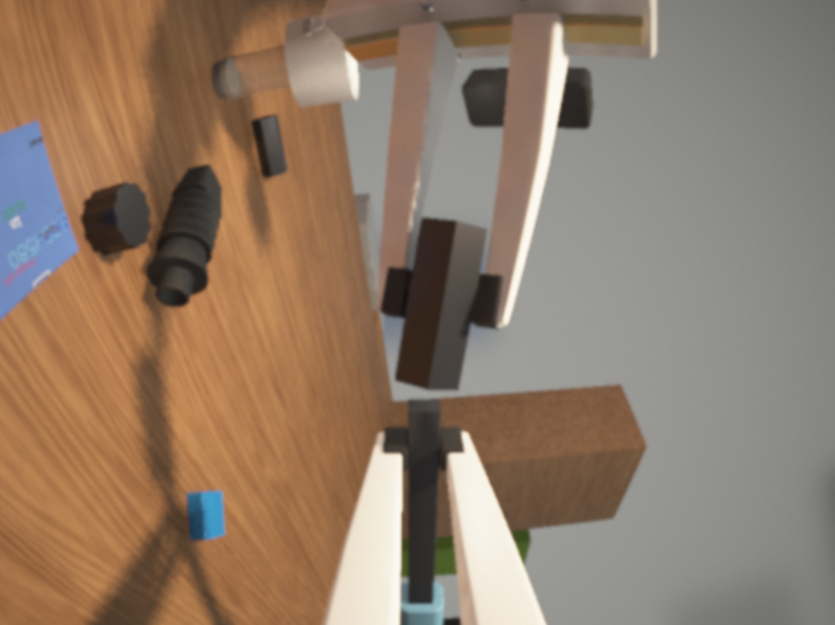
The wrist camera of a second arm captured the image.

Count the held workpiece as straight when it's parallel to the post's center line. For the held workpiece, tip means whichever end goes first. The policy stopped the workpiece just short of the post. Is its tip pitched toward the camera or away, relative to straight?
Its tip is pitched toward the camera.

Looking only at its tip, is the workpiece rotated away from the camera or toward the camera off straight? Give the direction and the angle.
Toward the camera, 9°

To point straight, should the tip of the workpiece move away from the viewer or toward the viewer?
away

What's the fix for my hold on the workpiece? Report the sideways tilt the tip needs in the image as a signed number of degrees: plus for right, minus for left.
9°

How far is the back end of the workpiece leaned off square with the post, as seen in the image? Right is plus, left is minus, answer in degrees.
9°

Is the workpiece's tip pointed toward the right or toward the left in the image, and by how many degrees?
Toward the left, 9°
